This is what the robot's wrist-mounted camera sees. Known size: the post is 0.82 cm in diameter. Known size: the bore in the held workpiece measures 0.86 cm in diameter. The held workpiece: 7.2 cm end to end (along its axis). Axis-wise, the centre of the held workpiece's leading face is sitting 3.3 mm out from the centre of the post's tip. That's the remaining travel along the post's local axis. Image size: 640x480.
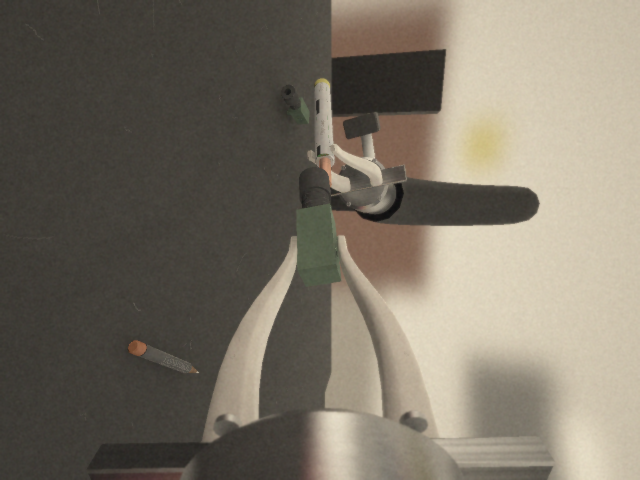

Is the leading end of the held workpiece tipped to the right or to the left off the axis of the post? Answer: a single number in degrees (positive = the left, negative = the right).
2.2

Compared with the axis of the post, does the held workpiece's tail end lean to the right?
Yes

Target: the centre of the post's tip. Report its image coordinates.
(325, 184)

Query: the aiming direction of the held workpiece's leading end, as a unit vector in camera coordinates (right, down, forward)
[-0.05, -0.79, 0.61]

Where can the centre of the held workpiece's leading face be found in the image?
(314, 178)

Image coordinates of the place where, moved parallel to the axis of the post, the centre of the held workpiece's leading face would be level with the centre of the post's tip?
(313, 174)

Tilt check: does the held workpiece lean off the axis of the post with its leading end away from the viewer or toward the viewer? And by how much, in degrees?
0.5° away

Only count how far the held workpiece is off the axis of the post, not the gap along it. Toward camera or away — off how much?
8.8 mm toward the camera.

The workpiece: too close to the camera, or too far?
Too close

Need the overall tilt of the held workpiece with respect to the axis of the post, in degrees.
2.3
